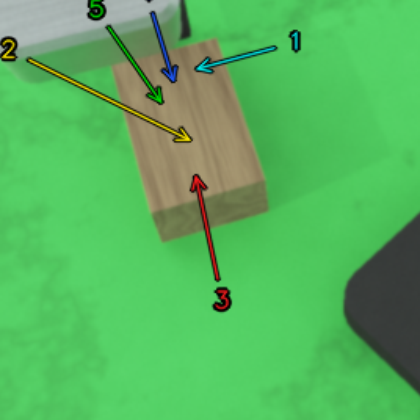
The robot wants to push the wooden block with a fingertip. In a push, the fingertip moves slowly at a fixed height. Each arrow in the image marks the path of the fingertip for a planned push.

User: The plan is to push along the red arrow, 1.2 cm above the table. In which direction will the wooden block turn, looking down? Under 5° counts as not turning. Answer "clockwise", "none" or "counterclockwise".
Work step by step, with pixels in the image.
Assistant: The push goes from (217, 279) to (196, 176).
In the image, it goes mostly up.
The center of mass is at (189, 138).
The push's line passes through the center of mass.
Pushing up, through the center of mass, slides it with almost no turn.
Answer: none
